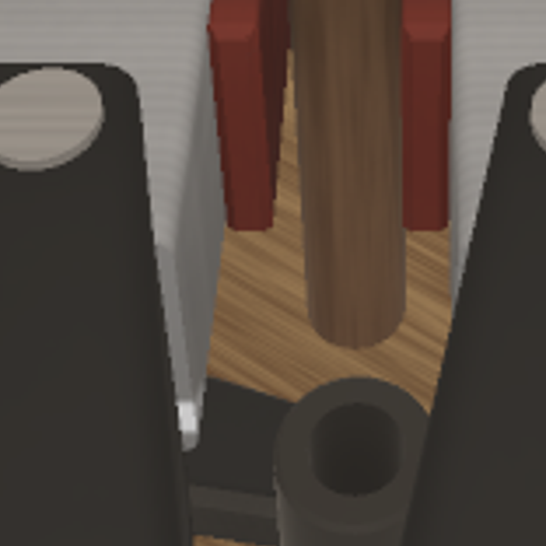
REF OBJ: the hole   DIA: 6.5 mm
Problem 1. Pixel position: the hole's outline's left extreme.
(307, 451)

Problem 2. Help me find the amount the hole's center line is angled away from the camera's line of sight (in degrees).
31°

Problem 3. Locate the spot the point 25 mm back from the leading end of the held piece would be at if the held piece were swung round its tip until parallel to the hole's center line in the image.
(346, 20)

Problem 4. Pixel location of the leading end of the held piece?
(356, 309)

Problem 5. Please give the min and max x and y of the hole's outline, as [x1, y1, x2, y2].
[307, 403, 404, 495]

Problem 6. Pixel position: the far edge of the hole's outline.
(354, 403)

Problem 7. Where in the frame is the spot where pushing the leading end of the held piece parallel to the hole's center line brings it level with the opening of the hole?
(360, 420)

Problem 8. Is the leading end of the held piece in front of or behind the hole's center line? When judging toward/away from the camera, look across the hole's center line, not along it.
Behind

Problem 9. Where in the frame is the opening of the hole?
(356, 448)

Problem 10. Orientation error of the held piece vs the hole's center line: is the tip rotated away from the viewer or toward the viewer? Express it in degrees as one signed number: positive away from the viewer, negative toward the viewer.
0
